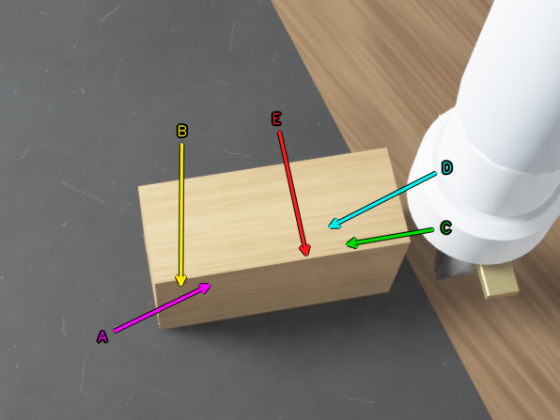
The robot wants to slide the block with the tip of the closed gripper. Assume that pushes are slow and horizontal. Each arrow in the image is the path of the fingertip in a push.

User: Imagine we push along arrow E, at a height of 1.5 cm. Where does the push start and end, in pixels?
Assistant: From [279, 132] to [306, 254]

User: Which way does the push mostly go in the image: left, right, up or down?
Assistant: down

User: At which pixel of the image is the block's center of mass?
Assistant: [269, 241]

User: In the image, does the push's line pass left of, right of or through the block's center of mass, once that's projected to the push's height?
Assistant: Right of it

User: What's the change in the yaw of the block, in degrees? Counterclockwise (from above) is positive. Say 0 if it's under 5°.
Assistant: -35
